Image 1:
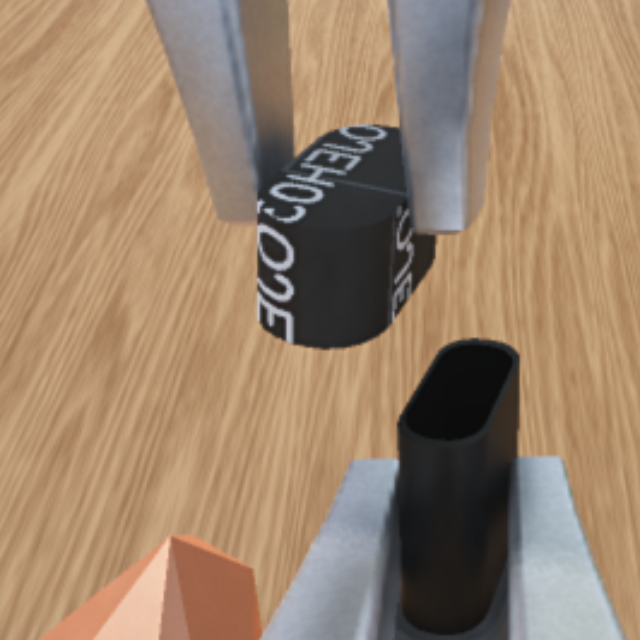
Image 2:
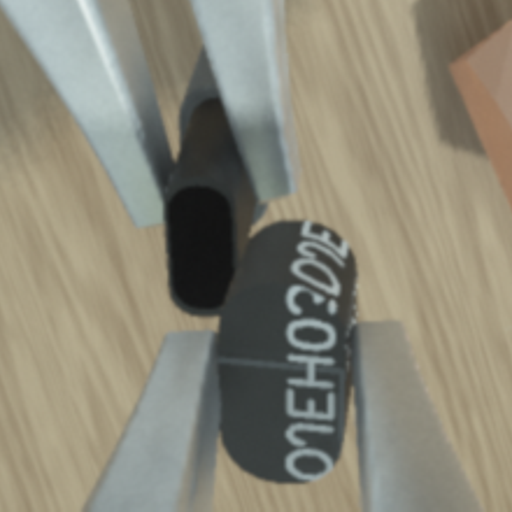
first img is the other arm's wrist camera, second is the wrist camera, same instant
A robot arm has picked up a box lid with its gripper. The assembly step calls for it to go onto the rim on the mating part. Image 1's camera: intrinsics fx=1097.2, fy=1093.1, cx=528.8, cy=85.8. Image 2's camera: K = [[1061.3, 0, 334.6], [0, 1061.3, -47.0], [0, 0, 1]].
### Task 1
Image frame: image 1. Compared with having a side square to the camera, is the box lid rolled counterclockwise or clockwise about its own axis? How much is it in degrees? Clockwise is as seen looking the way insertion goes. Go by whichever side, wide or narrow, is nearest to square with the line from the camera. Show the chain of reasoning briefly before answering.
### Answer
Across its leading end, its midline runs from [291, 270] to [411, 296]
Square to the camera, that would run from [284, 282] to [415, 284]
So it's rolled about 22° clockwise
Final answer: Clockwise, 22°
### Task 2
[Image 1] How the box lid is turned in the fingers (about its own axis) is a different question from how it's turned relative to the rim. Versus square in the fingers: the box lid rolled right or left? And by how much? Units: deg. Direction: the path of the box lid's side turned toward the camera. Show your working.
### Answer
Across its leading end, its midline runs from [291, 270] to [411, 296]
Square in the fingers, that would run from [289, 272] to [413, 294]
So it's rolled about 3° left
Final answer: Left, 3°
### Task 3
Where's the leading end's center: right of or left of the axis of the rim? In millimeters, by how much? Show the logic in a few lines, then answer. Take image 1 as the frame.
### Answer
Leading end at [350, 283], rim at [461, 388]
Gap along the axis ≈ 10.1 mm
Pushed straight on, it lands at [353, 360]
Its miss has a component of 107.6 px left
Scale that way ≈ 8.66 px/mm
Offset = 107.6 / 8.66 = 12.4 mm
Final answer: Left, 12.4 mm
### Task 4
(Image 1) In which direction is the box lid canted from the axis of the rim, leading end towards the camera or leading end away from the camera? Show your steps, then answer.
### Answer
If it were straight, the box lid would be seen about 63° from end-on
It's seen about 59° from end-on
Its tail end leans 63 - 59 = 4° towards the camera, so its leading end points away from the camera
Final answer: Away
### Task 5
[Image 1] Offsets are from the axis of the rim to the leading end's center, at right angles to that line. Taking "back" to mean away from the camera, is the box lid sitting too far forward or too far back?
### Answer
too far back
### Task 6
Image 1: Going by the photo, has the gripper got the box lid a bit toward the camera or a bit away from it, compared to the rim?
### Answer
A bit away from the camera, 7.4 mm.
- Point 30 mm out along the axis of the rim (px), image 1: [460, 140]
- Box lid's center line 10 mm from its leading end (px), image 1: [353, 206]
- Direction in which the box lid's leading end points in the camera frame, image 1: [-0.09, 0.93, 0.35]
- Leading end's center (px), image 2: [299, 313]
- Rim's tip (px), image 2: [201, 249]
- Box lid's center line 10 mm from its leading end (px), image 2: [287, 362]
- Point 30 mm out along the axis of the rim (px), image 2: [162, 405]
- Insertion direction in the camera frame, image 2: [0.03, -0.32, 0.95]
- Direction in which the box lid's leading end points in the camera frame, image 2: [0.12, -0.27, 0.95]
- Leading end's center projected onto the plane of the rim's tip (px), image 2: [303, 266]
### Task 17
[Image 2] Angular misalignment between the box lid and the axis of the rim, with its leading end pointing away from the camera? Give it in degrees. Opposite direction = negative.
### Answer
2
